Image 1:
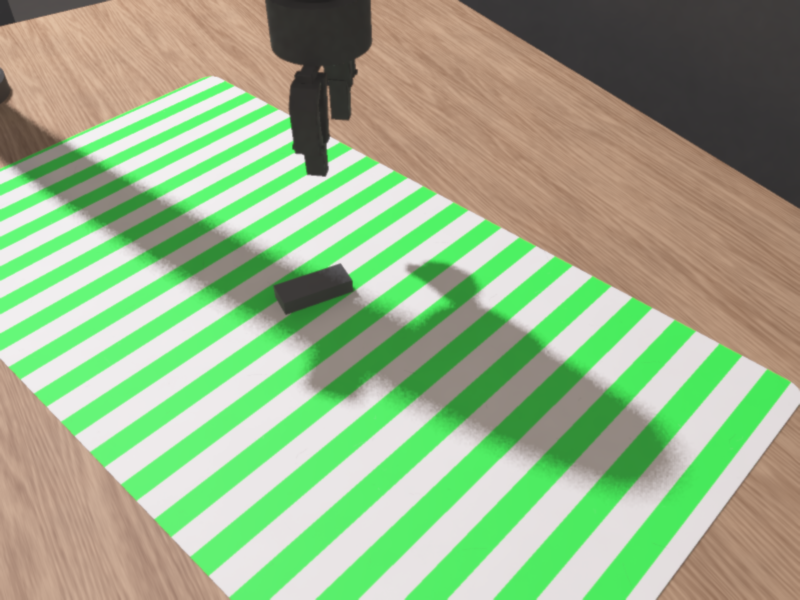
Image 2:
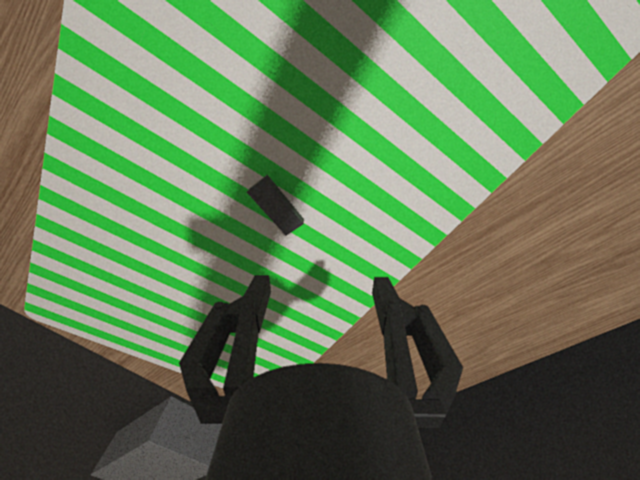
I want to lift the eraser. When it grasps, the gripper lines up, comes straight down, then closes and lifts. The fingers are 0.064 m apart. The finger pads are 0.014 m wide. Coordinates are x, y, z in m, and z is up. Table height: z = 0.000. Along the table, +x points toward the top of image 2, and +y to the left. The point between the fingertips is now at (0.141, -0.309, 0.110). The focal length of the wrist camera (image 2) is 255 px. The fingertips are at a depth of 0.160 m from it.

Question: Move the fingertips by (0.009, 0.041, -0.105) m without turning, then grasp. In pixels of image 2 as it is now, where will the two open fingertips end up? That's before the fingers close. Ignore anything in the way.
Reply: (246, 207) and (312, 207)

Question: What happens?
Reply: It's held firmly, and lifts cleanly.
